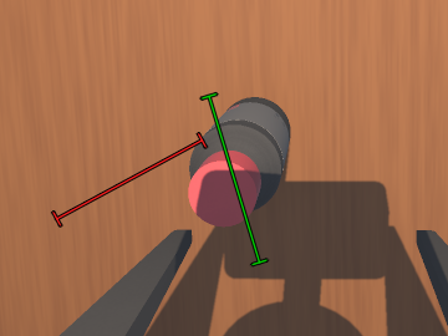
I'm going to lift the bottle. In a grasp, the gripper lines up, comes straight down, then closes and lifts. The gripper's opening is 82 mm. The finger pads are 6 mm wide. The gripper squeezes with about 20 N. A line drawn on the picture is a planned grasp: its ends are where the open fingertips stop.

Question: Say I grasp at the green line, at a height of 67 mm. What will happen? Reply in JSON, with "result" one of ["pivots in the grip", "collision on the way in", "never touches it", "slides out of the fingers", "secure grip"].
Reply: {"result": "secure grip"}
